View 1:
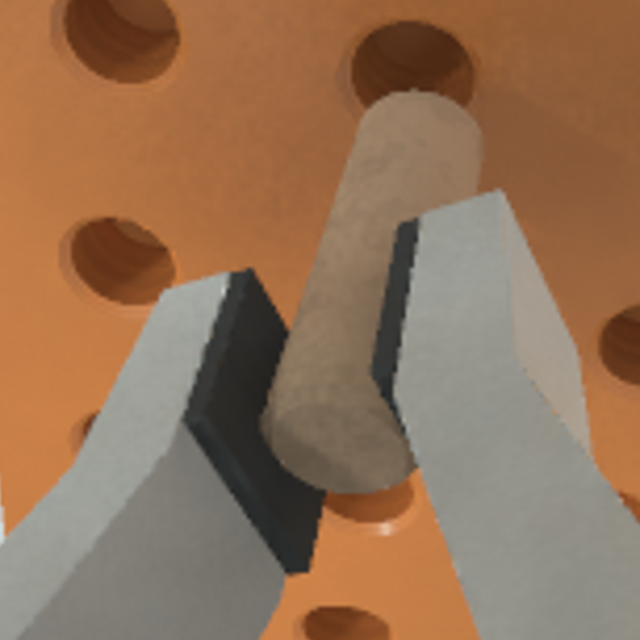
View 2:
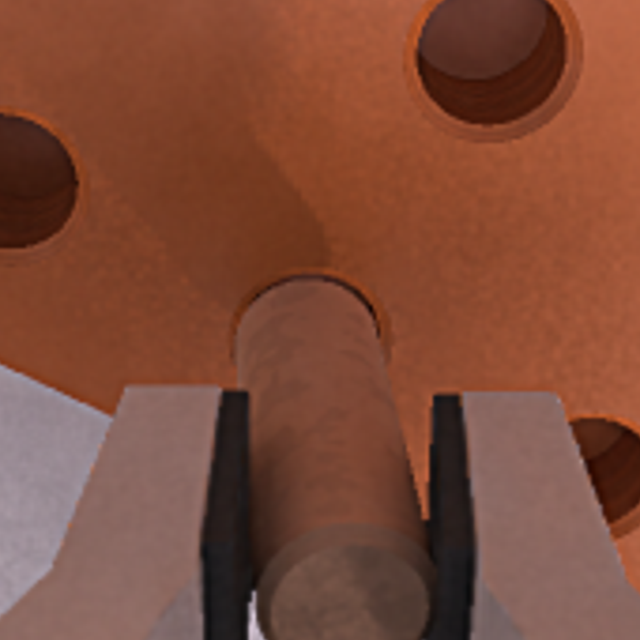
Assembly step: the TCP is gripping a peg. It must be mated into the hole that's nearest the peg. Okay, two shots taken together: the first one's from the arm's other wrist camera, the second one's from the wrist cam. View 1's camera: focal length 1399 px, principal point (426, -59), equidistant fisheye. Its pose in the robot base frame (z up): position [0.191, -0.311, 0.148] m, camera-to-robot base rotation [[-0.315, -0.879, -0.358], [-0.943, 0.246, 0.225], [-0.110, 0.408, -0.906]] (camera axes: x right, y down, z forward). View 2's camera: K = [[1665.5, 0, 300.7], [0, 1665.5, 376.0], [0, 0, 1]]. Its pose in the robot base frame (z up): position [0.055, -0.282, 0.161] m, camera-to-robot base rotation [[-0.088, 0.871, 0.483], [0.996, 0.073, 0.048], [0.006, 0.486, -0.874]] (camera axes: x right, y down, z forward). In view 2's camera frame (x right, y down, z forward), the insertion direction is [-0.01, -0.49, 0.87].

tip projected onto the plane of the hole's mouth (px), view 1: (428, 107)
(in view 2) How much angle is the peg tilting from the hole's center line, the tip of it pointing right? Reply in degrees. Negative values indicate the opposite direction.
-4
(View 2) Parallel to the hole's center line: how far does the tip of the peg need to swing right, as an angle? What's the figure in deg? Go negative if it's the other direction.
4
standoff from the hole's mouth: 6.0 mm
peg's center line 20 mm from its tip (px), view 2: (323, 449)
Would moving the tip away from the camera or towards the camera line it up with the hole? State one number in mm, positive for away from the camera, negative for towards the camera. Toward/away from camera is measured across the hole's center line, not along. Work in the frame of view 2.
3.3
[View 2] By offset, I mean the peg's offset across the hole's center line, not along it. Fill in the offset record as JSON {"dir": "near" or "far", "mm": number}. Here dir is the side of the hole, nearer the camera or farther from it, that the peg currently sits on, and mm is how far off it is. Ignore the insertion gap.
{"dir": "near", "mm": 3.3}
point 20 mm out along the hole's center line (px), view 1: (385, 191)
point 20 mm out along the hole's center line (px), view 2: (313, 454)
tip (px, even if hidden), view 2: (305, 340)
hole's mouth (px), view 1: (411, 82)
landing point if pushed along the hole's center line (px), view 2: (305, 309)
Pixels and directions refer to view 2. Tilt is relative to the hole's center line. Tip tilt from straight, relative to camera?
2° away from the camera.
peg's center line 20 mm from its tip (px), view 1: (387, 267)
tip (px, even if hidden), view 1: (422, 137)
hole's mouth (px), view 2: (310, 341)
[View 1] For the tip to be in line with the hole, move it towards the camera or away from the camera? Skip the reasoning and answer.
towards
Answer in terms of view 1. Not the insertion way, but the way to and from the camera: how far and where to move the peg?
2.5 mm closer to the camera
